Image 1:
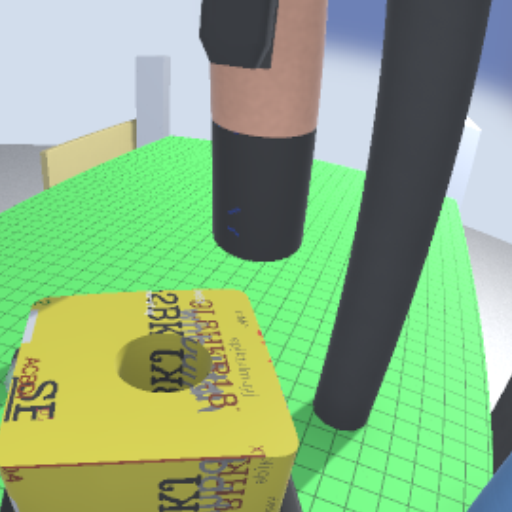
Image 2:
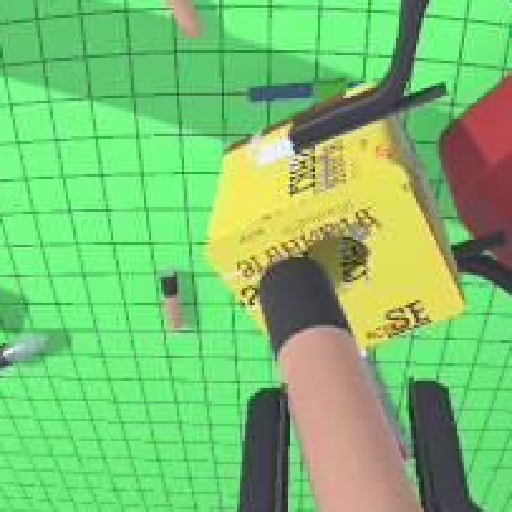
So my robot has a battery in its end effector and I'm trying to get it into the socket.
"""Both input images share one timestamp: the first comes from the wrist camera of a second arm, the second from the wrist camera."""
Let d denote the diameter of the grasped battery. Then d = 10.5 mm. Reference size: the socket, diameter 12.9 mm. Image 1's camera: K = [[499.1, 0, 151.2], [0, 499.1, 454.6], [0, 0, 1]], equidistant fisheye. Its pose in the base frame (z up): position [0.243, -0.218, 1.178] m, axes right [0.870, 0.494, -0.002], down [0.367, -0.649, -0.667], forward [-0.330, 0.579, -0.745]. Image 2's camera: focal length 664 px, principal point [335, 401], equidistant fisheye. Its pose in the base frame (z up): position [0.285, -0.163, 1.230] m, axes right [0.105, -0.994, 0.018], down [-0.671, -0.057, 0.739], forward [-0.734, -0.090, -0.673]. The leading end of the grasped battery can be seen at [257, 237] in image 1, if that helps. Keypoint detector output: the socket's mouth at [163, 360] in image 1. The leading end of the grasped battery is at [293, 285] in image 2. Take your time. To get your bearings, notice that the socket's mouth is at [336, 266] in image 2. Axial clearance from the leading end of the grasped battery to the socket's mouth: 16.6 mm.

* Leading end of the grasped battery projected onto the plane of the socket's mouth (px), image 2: [295, 221]
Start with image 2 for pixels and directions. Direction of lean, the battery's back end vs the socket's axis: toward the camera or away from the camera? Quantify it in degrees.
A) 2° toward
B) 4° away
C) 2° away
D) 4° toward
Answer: A
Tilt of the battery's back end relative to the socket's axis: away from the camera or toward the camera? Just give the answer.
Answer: Toward
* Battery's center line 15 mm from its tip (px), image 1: [264, 121]
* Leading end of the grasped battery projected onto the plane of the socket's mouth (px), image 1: [245, 349]
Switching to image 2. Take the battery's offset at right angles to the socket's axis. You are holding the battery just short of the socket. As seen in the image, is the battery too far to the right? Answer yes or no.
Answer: No
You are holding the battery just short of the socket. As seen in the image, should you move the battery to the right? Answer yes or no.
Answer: Yes
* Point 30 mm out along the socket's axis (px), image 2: [343, 397]
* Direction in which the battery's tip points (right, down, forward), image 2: [-0.24, -0.71, 0.66]
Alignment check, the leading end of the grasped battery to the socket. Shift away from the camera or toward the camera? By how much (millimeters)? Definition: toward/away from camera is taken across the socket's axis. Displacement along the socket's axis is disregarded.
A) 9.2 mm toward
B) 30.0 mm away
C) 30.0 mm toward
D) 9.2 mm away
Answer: D
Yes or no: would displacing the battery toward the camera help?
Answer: No
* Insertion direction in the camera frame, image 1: [0.02, 0.67, 0.75]
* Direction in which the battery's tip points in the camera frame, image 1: [0.09, 0.49, 0.86]
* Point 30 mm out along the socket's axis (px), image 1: [160, 129]
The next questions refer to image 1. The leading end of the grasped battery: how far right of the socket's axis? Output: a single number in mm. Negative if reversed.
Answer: +10.8
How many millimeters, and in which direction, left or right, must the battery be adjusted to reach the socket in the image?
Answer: 10.8 mm, left
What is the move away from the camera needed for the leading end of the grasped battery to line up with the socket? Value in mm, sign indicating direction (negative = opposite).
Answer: -3.7
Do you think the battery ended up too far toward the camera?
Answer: No
